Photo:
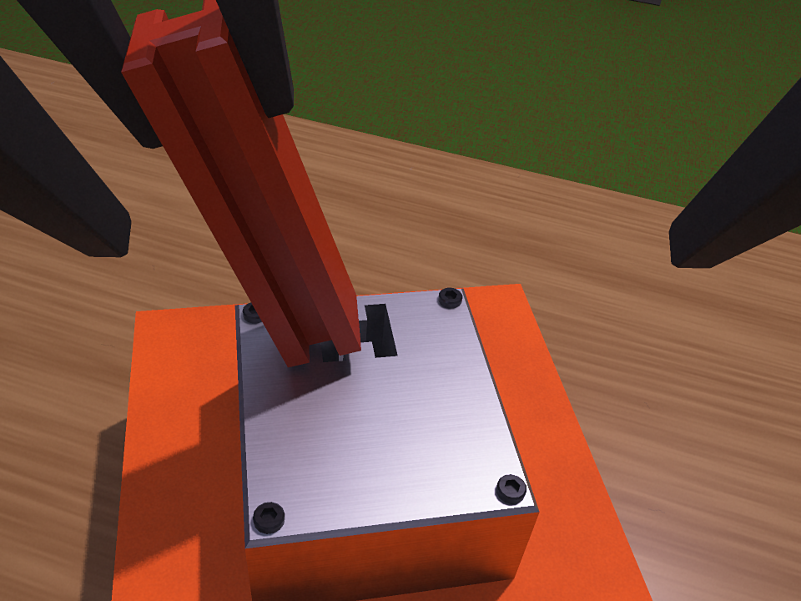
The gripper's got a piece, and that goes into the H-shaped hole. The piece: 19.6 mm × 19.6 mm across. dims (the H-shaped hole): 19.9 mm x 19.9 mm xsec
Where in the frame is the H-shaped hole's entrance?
[355, 331]

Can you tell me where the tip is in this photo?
[324, 332]

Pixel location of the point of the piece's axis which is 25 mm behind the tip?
[293, 268]

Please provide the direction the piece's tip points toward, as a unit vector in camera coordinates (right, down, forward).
[0.23, 0.65, 0.73]

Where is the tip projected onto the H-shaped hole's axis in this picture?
[356, 323]

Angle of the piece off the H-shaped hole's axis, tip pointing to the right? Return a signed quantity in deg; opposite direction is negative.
17

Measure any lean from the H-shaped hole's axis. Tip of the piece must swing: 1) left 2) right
1

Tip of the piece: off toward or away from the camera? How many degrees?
Away, 3°

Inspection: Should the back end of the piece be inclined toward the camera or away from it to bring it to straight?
The back end should be inclined 3° away from the camera.

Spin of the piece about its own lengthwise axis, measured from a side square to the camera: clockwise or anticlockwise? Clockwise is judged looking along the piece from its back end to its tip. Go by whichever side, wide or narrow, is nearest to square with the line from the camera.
clockwise

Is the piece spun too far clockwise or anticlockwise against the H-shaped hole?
clockwise

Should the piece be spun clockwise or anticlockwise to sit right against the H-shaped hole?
anticlockwise

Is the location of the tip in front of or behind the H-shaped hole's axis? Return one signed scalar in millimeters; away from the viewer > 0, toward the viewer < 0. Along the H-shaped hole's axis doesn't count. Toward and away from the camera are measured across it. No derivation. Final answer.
-4

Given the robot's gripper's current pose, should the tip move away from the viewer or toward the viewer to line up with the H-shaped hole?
away

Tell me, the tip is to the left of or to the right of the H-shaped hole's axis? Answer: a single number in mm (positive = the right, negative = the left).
-8
